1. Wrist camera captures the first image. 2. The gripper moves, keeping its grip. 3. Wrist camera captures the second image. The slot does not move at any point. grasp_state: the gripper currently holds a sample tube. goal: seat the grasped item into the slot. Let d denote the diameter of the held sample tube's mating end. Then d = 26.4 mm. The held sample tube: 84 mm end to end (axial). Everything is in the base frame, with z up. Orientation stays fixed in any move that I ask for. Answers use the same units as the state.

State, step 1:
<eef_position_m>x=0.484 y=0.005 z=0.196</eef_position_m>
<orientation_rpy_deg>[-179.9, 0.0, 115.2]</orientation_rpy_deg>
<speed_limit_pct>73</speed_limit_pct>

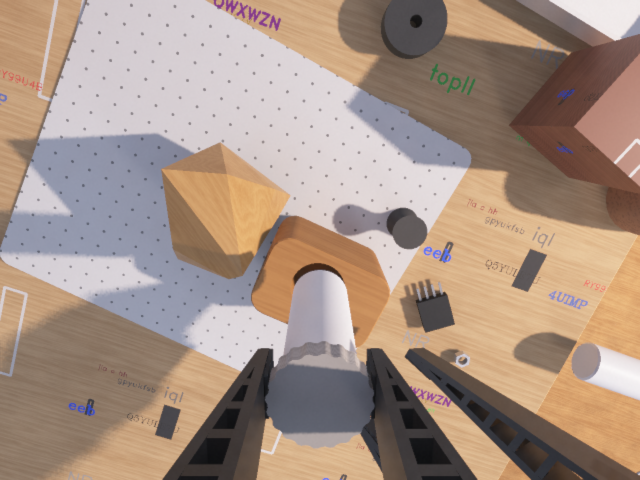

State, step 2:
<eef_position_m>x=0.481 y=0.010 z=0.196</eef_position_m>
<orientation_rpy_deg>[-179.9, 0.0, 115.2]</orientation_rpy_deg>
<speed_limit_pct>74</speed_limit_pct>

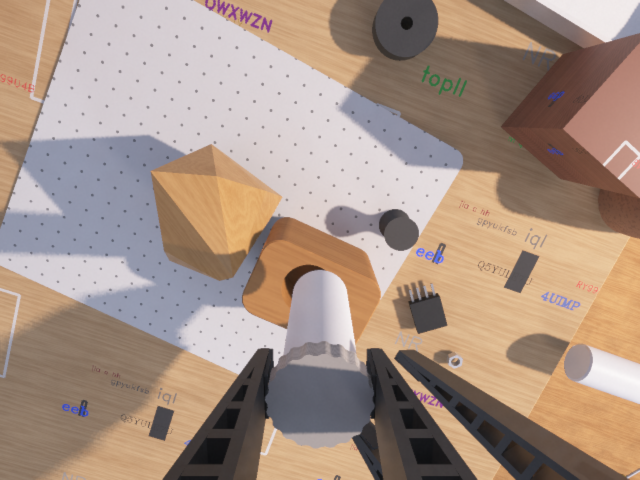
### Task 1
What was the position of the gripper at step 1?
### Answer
x=0.484 y=0.005 z=0.196
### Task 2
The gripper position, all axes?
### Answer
x=0.481 y=0.010 z=0.196
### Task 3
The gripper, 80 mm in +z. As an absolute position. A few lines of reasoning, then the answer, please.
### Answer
Now at x=0.481 y=0.010 z=0.196
Move by x=0.000 y=0.000 z=0.080
x: 0.481 + 0.000 = 0.481
y: 0.010 + 0.000 = 0.010
z: 0.196 + 0.080 = 0.276
Final answer: x=0.481 y=0.010 z=0.276
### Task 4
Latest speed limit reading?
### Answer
74%
